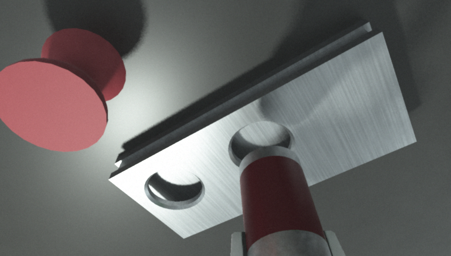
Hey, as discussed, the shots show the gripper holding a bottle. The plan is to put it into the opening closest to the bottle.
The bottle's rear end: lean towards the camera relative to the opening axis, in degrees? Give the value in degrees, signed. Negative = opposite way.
0
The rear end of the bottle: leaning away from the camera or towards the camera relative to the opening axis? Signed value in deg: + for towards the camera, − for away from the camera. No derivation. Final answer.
0
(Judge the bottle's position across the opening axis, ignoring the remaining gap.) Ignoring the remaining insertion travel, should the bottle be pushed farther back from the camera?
Yes.
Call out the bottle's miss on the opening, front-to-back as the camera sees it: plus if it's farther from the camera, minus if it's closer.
-12.8 mm
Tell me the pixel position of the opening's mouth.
[261, 148]
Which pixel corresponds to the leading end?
[268, 166]
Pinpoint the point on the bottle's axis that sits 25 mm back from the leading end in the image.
[276, 203]
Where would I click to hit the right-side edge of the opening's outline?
[292, 142]
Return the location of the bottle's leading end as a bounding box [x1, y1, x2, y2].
[242, 146, 295, 184]
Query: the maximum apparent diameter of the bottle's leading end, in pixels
54
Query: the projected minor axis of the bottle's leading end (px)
38
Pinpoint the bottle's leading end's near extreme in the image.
[265, 146]
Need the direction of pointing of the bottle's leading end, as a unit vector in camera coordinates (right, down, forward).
[-0.03, -0.60, 0.80]
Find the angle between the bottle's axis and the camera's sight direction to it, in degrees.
45
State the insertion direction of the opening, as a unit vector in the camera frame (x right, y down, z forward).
[-0.03, -0.60, 0.80]
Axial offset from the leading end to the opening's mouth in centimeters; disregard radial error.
3.00 cm
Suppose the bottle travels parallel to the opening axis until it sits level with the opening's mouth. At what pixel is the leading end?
[261, 132]
